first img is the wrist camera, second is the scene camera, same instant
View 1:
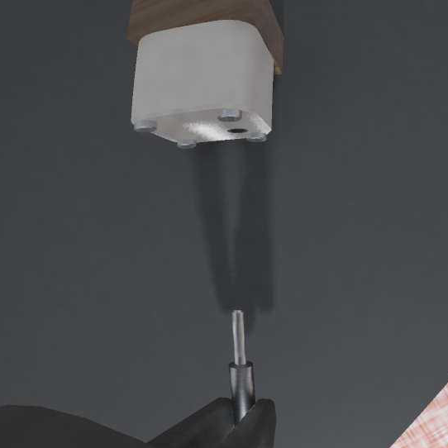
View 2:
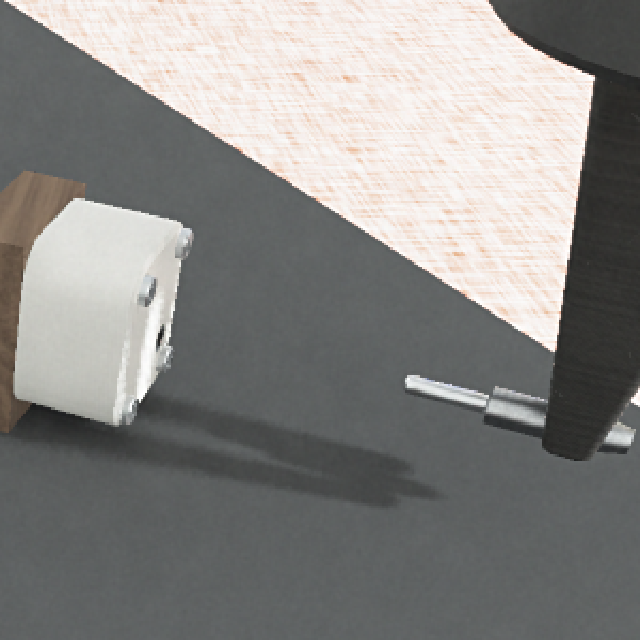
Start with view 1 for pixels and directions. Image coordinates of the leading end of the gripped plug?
(237, 309)
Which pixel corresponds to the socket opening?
(237, 130)
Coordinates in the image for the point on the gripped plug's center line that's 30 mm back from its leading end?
(243, 398)
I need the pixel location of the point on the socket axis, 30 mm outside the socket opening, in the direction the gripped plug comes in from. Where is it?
(237, 224)
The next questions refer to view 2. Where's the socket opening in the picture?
(159, 338)
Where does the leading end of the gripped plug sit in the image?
(405, 383)
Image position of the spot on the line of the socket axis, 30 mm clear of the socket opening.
(285, 370)
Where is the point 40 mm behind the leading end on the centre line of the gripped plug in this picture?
(595, 433)
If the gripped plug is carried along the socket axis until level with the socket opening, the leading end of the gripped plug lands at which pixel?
(162, 321)
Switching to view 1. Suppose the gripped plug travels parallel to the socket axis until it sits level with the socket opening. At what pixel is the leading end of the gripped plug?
(234, 127)
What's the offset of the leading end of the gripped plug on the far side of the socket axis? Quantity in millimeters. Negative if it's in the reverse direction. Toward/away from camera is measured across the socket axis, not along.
-4.2
